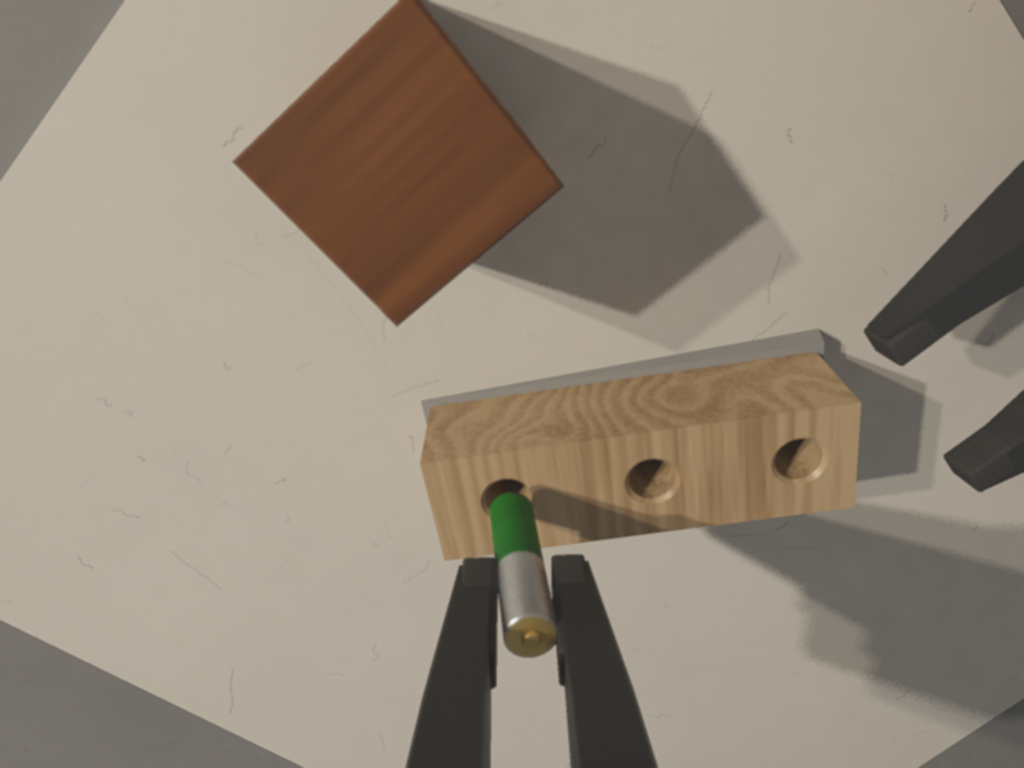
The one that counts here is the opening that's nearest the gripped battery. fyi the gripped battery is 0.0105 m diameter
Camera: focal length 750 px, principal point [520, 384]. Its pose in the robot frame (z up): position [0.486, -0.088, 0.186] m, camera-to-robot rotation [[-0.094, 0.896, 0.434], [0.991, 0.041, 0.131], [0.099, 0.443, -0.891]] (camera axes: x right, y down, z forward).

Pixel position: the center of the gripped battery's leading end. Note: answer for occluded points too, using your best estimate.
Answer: [511, 510]

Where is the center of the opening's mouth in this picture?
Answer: [508, 500]

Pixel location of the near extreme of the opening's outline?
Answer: [508, 481]

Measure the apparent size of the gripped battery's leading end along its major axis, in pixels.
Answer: 42

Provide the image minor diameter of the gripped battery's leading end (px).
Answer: 35

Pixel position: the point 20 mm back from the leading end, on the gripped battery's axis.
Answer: [519, 560]

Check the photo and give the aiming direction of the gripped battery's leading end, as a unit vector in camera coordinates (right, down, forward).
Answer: [-0.10, -0.39, 0.92]

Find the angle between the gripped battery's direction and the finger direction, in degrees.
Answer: 6

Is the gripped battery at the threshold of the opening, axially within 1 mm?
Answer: No

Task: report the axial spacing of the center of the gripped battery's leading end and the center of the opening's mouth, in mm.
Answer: 7.6

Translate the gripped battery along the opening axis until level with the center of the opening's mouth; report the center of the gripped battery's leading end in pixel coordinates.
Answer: [510, 491]

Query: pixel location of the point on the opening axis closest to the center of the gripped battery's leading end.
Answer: [508, 519]

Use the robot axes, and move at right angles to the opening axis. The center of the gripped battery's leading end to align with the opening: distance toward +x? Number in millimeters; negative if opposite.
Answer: 2.9

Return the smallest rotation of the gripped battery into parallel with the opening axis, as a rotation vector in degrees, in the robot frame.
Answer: [4, 4, 0]

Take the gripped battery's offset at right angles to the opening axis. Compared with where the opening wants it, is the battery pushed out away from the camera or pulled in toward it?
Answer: Pulled in

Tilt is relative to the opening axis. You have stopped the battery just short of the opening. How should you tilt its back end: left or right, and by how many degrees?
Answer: Left, 4°

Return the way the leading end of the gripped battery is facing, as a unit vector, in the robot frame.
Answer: [0.06, 0.01, -1.00]

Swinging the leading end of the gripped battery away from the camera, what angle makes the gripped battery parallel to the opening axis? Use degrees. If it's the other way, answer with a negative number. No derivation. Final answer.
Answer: -4

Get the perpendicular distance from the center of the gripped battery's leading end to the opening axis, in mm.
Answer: 2.9

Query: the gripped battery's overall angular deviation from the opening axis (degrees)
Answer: 6
